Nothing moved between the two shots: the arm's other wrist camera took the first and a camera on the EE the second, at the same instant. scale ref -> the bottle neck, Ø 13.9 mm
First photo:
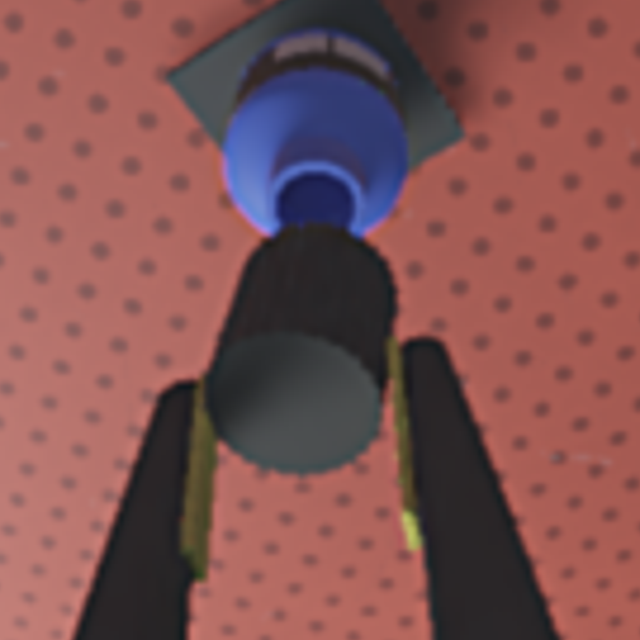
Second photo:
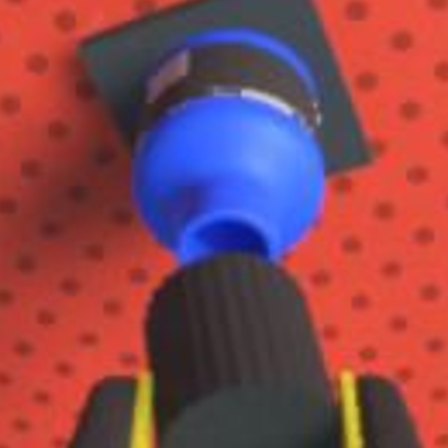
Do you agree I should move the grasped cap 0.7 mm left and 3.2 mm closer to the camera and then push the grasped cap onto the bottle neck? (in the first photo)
Not yet. Swing the grasped cap's rear end 7° right and 4° closer to the camera, pivoting on its leading end. Then make that move, and push it straight on.
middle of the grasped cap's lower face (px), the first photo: (319, 291)
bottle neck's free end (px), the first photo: (315, 207)
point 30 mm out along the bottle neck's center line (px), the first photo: (313, 316)
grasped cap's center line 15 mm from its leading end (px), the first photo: (302, 361)
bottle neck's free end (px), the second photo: (227, 254)
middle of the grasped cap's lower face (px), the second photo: (226, 320)
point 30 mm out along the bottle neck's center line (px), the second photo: (224, 407)
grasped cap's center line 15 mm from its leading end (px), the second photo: (242, 401)
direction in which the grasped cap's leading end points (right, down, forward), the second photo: [-0.13, -0.68, 0.73]
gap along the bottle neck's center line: 18.2 mm
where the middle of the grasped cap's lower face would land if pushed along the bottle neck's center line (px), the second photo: (227, 234)
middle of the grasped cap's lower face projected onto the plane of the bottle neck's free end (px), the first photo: (319, 228)

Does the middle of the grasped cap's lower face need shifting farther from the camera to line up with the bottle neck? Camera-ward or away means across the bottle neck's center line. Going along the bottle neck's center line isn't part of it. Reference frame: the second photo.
yes

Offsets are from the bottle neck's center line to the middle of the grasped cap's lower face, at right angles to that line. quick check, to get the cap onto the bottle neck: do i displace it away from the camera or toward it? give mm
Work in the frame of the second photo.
away from the camera, 3.2 mm
